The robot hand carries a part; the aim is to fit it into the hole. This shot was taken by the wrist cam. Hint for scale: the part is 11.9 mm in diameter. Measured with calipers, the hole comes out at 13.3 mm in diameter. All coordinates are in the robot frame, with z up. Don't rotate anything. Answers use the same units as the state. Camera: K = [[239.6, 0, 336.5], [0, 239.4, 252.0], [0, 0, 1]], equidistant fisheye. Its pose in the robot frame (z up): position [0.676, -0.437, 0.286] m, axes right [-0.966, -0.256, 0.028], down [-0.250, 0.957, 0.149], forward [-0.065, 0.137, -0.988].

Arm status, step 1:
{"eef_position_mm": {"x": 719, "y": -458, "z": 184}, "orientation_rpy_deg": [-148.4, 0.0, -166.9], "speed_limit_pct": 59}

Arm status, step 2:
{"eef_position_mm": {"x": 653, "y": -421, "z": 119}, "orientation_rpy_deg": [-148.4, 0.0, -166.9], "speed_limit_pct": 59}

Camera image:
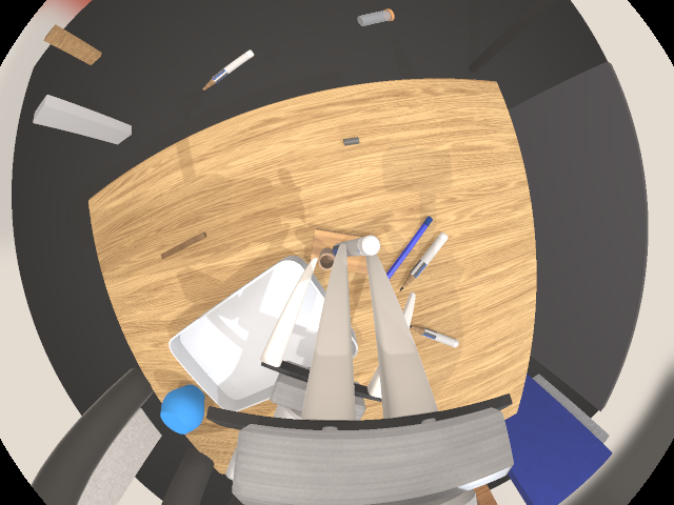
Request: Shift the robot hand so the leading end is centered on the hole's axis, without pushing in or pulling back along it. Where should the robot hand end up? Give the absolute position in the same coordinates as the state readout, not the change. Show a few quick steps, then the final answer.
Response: Now at {"x": 653, "y": -421, "z": 119}
Move by {"x": 1, "y": 11, "z": 0}
x: 653 + 1 = 654
y: -421 + 11 = -410
z: 119 + 0 = 119
Answer: {"x": 654, "y": -410, "z": 119}

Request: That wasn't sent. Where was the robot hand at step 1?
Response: {"x": 719, "y": -458, "z": 184}

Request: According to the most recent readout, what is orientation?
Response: [-148.4, 0.0, -166.9]
